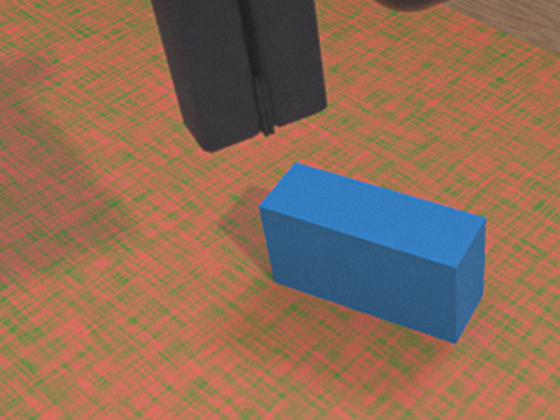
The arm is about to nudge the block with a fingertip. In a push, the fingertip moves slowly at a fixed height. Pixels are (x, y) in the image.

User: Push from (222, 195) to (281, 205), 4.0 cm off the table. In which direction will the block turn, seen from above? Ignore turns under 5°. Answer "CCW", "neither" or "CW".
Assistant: neither
